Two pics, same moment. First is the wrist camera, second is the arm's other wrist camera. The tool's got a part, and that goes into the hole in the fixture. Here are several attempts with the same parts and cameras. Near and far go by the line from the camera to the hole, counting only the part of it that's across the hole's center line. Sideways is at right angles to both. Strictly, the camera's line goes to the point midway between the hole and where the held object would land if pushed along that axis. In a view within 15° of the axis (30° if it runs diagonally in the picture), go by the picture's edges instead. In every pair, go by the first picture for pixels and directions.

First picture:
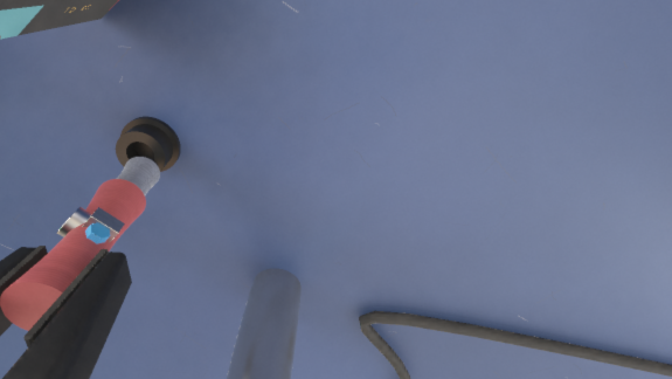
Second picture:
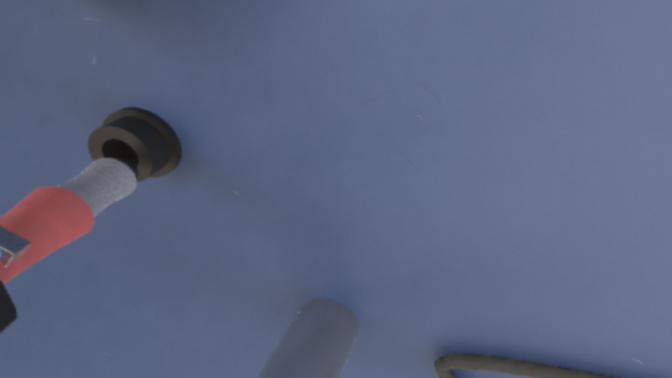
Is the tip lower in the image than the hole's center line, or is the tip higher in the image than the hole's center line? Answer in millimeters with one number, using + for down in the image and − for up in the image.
4
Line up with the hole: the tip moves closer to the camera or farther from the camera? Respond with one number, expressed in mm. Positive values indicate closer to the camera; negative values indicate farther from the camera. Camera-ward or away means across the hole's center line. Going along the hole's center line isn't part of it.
-2
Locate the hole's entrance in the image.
(140, 154)
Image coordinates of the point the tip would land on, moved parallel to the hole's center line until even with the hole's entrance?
(152, 160)
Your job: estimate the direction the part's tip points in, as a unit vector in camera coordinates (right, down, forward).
[-0.05, -0.42, 0.91]

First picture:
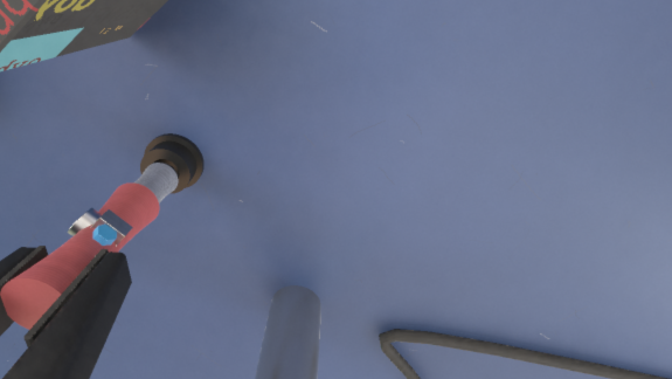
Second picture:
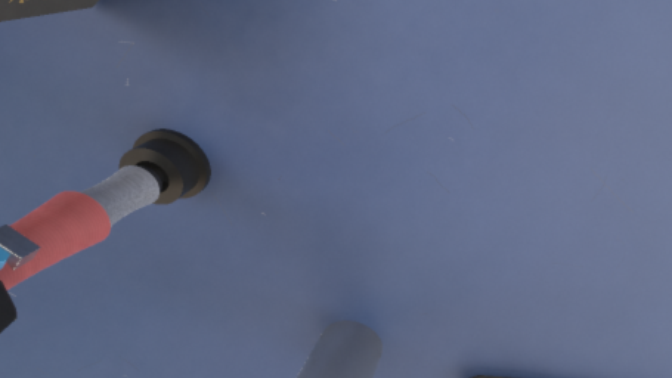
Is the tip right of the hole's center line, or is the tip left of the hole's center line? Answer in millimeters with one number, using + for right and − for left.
1
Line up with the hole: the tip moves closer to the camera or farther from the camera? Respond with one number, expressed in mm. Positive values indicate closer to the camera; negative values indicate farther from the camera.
-1
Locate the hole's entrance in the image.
(165, 172)
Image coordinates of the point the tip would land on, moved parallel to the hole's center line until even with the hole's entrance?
(168, 170)
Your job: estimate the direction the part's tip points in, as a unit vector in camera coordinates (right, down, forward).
[0.05, -0.37, 0.93]

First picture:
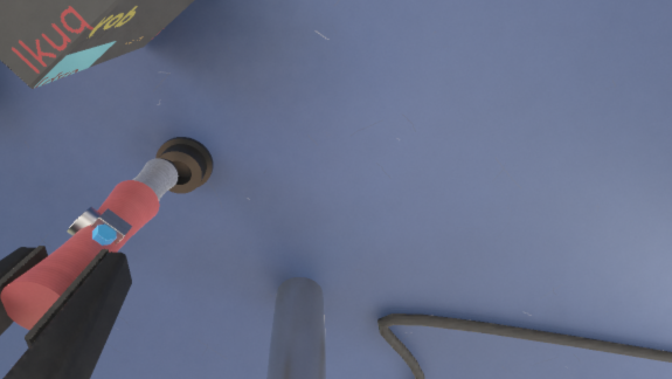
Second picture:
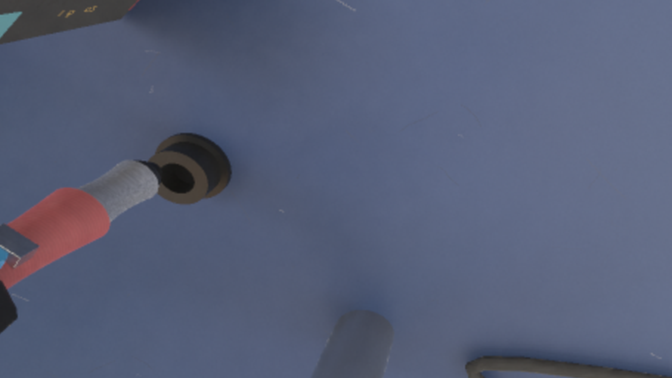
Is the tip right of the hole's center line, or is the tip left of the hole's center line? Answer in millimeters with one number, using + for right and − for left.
-4
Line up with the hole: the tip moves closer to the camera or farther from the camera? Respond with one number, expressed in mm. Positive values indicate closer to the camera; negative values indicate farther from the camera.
-5
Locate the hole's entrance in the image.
(177, 173)
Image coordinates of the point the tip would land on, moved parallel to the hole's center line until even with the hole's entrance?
(175, 157)
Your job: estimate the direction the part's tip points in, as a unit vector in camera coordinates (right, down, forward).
[0.06, -0.41, 0.91]

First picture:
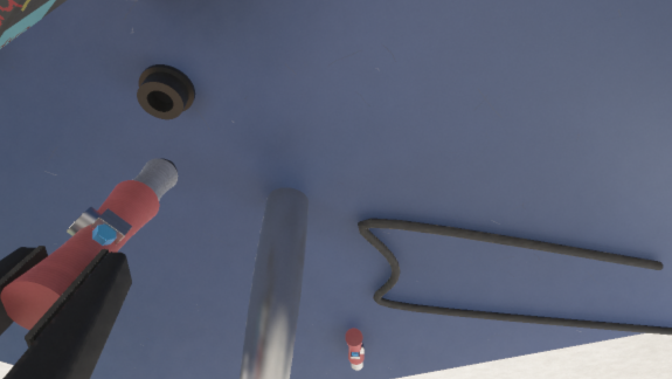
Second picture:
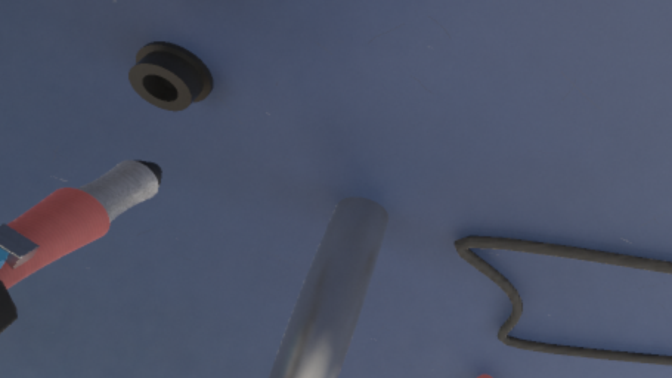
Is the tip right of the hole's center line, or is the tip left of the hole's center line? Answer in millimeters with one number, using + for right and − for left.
12
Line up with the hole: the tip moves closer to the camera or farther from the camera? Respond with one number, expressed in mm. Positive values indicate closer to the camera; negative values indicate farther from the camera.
1
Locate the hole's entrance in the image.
(160, 101)
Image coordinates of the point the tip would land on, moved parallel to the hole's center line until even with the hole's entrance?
(190, 118)
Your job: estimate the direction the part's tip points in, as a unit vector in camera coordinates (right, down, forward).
[0.06, -0.41, 0.91]

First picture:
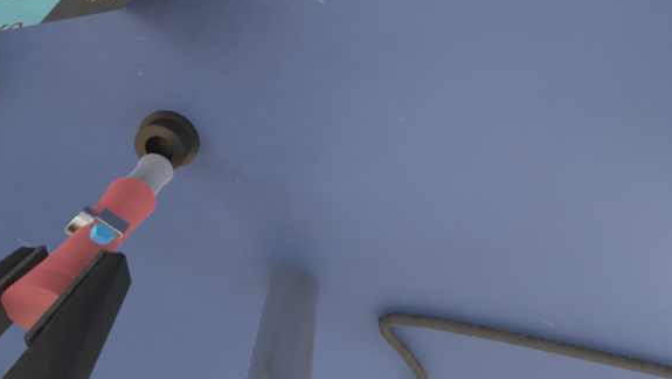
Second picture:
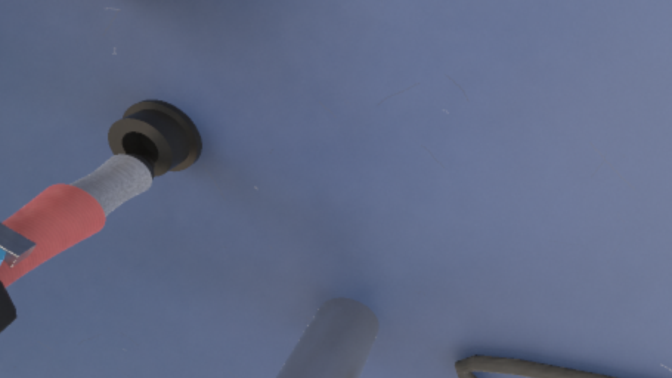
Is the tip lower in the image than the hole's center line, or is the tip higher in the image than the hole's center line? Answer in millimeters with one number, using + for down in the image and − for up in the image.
4
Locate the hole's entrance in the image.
(159, 149)
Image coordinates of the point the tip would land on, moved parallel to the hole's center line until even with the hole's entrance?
(164, 159)
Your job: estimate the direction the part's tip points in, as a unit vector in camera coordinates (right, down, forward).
[0.03, -0.45, 0.89]

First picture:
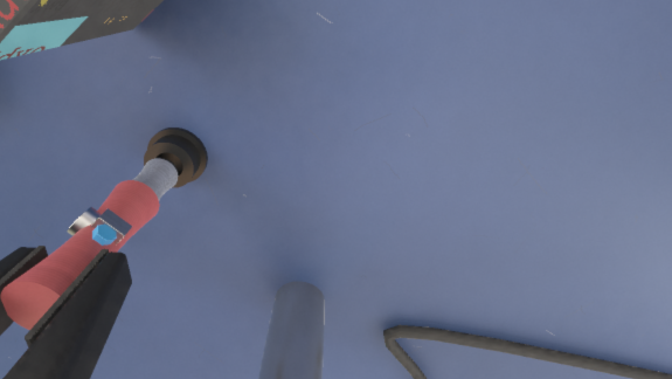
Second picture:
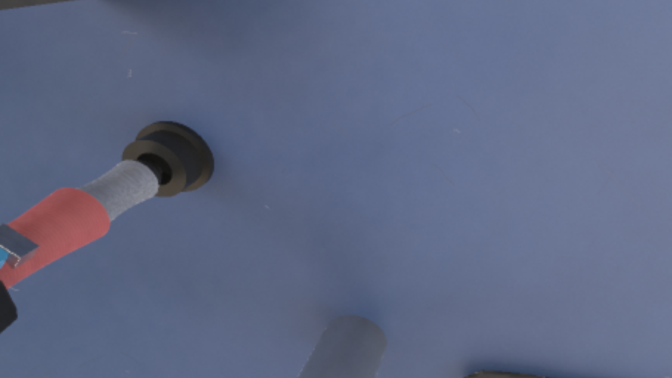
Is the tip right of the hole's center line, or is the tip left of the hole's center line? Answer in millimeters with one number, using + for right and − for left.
0
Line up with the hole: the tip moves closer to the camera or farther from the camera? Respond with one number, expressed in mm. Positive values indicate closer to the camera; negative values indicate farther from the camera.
0
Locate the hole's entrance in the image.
(168, 165)
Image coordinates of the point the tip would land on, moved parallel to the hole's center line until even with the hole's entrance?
(168, 165)
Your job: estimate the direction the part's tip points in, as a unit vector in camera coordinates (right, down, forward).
[0.06, -0.41, 0.91]
